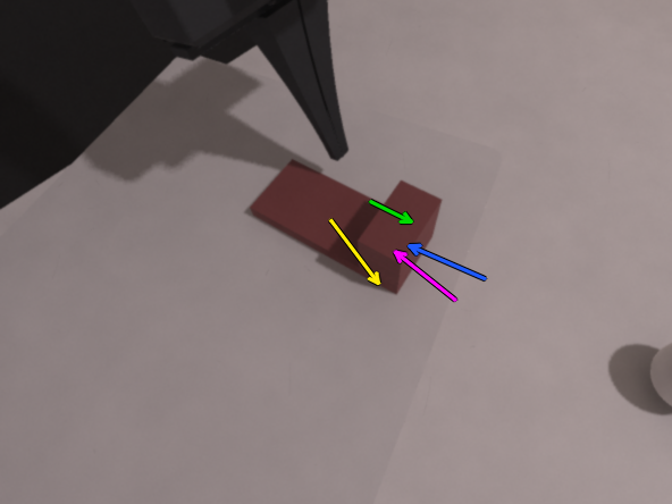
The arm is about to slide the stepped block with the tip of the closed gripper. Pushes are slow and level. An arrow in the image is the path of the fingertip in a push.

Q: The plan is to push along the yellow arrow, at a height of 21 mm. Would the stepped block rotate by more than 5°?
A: Yes.
